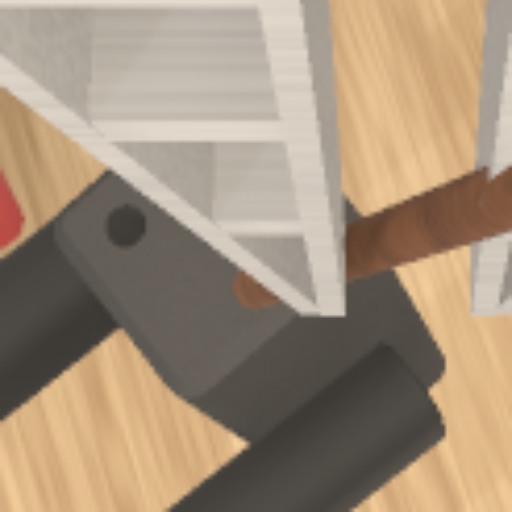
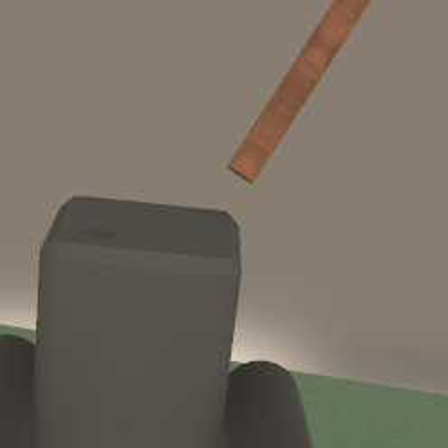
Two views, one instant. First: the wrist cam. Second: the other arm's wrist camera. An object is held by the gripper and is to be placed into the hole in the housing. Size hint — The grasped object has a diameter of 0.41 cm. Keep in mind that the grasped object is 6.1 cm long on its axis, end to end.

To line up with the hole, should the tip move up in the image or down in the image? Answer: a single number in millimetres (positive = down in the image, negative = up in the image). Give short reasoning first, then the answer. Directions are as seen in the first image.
Tip at (254, 287), hole at (125, 226)
Gap along the axis ≈ 7.9 mm
Pushed straight in, it lands at (275, 310)
Its miss has a component of 92.2 px down in the image
Scale that way ≈ 9.65 px/mm
Offset = 92.2 / 9.65 = 9.6 mm
Answer: -9.6
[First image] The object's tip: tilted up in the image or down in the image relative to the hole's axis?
Up
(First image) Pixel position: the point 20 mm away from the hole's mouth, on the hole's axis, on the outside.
(44, 151)
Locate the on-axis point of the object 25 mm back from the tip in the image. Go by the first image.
(338, 257)
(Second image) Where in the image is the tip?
(239, 174)
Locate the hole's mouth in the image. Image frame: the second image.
(99, 233)
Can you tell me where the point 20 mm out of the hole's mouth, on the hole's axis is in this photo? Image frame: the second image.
(110, 73)
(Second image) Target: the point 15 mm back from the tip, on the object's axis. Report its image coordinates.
(303, 77)
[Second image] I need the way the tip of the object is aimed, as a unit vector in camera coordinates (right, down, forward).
[-0.55, 0.83, 0.09]
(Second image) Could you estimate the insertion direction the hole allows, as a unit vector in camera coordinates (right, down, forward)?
[-0.10, 0.90, 0.43]
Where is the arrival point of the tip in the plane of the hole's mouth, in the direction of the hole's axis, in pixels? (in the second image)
(232, 233)
